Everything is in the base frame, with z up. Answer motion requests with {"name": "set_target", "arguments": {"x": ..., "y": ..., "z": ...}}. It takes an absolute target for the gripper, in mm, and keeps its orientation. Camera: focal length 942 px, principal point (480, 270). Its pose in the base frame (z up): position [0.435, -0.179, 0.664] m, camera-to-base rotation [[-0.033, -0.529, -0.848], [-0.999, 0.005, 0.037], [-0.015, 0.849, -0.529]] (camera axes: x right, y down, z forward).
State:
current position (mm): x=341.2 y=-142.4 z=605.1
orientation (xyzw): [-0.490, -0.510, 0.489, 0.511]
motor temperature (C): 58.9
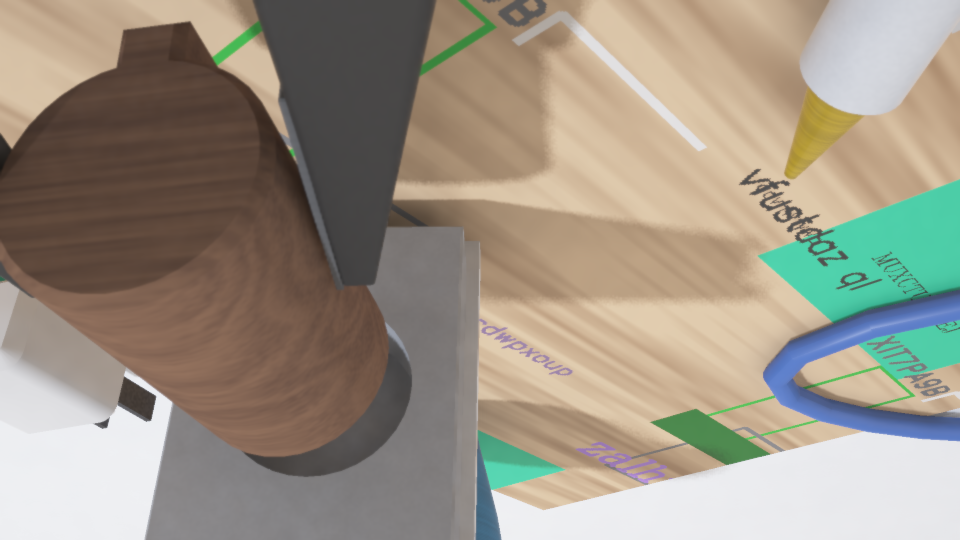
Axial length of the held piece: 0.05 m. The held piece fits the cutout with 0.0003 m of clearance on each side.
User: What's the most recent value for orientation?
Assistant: [-0.490, -0.510, 0.489, 0.511]
